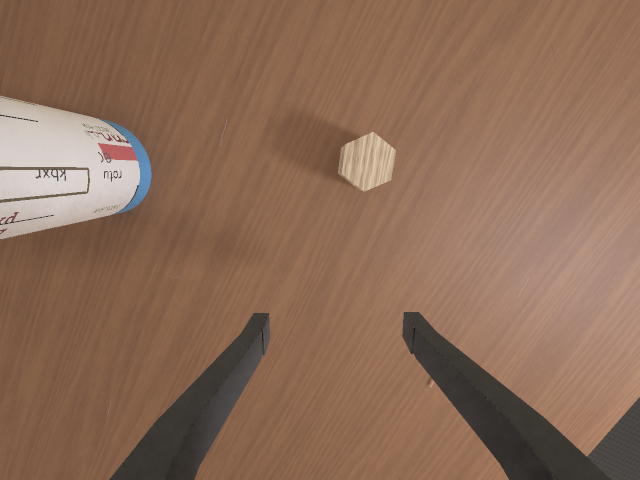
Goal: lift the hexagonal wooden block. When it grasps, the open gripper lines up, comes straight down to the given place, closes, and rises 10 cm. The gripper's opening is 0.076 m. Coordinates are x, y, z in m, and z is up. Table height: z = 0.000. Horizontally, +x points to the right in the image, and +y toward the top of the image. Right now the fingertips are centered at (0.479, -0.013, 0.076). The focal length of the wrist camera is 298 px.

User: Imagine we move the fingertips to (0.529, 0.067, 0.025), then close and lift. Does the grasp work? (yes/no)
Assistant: no

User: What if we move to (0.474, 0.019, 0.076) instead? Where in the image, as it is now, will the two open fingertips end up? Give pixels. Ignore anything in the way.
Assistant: (256, 272) and (395, 271)
